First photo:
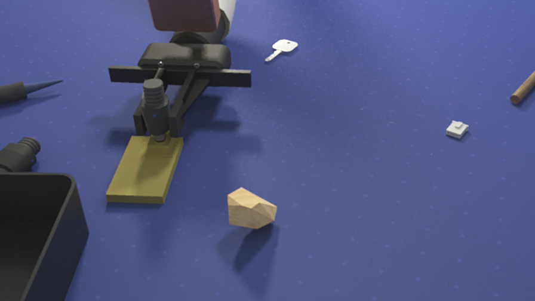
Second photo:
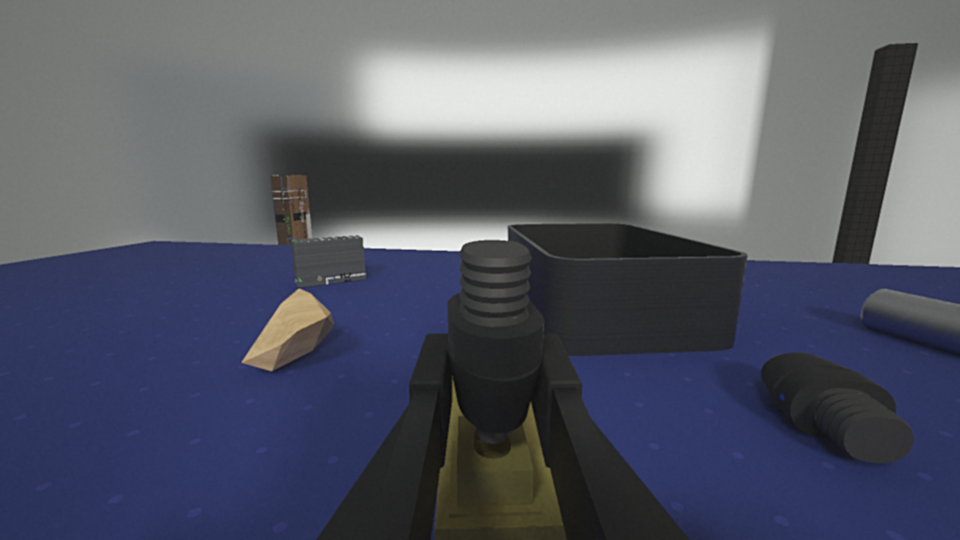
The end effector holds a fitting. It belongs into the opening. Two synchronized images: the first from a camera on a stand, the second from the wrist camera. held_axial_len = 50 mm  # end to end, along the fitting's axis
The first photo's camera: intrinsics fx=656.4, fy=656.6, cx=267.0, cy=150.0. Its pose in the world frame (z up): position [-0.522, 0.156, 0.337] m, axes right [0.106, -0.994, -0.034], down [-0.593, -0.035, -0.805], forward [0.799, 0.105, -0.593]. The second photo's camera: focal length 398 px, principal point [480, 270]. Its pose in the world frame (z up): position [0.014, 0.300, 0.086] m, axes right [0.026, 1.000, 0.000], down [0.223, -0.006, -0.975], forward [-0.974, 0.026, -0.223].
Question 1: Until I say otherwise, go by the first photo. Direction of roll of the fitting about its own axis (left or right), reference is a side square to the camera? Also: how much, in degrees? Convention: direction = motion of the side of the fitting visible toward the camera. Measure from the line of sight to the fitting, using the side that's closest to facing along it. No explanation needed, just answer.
left, 8 degrees

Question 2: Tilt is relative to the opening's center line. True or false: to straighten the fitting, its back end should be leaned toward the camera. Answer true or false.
true

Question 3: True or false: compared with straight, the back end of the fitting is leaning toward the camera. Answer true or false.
false

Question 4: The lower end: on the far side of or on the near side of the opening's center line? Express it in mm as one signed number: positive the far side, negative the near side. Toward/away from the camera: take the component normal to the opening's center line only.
-2.4

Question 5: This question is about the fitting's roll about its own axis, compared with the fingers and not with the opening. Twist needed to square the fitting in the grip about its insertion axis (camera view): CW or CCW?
CW

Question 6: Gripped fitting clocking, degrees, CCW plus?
+12°

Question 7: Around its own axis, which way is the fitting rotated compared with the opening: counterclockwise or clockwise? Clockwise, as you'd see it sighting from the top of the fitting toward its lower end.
counterclockwise

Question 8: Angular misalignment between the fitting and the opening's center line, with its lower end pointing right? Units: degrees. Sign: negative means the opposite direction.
-1

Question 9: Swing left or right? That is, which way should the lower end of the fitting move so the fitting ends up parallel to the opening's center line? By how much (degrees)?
right, 1 degree
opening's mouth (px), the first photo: [160, 137]
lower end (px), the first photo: [160, 137]
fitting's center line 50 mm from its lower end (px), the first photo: [152, 83]
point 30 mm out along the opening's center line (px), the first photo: [156, 107]
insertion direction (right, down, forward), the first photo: [0.03, 0.80, 0.59]
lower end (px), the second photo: [491, 427]
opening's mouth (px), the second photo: [492, 440]
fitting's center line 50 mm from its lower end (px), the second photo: [494, 248]
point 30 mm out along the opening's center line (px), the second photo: [492, 334]
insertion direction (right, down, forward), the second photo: [0.00, 0.97, 0.22]
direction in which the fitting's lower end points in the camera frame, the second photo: [-0.01, 0.95, 0.31]
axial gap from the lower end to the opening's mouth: 2.2 mm
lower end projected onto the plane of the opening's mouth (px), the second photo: [491, 434]
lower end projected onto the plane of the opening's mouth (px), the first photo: [160, 139]

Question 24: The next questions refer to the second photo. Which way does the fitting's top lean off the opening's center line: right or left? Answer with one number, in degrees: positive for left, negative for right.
-1

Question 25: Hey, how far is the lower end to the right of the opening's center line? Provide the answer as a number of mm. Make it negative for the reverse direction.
-0.3

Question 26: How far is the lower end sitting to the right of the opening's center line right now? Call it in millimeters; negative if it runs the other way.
-0.3
